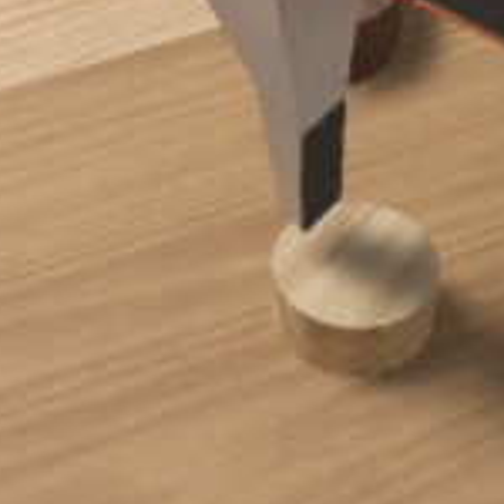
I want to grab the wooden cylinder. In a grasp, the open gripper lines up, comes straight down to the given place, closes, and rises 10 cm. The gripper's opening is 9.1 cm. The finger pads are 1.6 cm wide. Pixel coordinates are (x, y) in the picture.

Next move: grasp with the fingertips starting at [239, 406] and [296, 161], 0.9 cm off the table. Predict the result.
A finger catches its edge, and pushes it aside.
